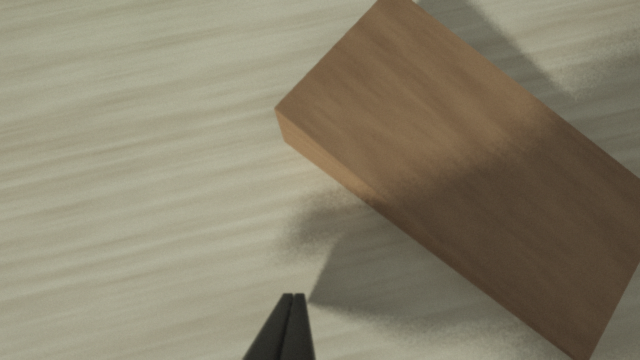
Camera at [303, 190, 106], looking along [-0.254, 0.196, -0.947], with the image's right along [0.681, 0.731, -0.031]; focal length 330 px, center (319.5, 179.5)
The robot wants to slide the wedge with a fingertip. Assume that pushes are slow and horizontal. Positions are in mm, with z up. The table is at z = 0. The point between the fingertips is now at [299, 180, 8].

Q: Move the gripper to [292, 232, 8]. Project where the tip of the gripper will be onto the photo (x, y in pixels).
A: [402, 171]

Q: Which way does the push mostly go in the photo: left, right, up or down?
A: up

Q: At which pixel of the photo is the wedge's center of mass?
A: [434, 138]

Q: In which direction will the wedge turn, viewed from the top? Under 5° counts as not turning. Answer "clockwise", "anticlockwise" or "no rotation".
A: no rotation

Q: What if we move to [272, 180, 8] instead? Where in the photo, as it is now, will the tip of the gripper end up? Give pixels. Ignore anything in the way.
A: [234, 235]

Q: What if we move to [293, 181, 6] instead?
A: [284, 288]
